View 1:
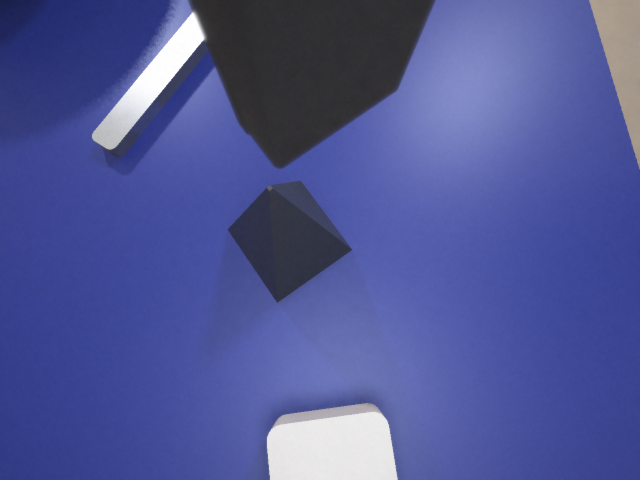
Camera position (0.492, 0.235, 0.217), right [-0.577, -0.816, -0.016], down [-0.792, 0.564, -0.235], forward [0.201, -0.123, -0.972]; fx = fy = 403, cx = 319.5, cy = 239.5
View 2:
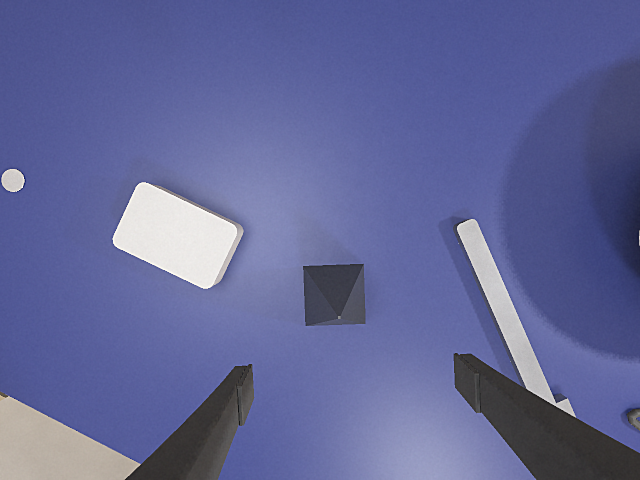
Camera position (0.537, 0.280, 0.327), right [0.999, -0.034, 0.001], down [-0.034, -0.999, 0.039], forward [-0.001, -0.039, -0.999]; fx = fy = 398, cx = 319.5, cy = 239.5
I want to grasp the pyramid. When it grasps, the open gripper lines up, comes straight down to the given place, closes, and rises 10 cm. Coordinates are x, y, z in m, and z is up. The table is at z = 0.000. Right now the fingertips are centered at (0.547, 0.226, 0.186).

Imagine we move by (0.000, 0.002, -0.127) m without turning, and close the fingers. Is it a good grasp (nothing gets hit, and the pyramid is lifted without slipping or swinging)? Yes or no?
Yes

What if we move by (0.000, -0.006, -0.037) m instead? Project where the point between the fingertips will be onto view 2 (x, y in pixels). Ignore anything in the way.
(347, 356)

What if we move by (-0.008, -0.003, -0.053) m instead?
(328, 340)
